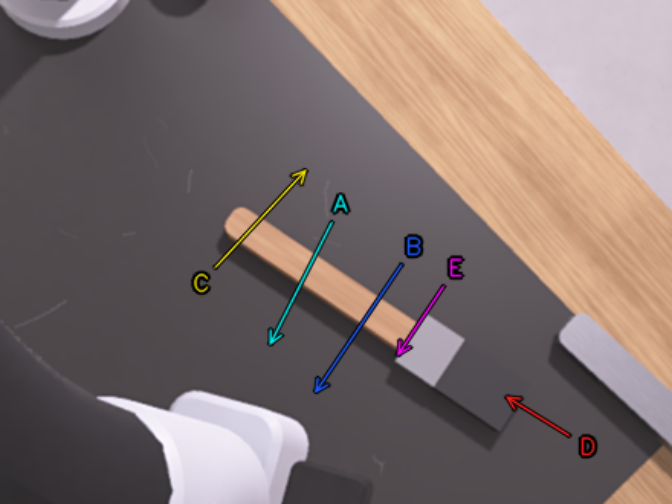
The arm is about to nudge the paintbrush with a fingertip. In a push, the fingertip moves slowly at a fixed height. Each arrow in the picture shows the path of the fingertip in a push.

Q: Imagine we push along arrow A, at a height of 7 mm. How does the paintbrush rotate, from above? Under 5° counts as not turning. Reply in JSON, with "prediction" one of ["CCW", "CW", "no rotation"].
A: {"prediction": "CCW"}
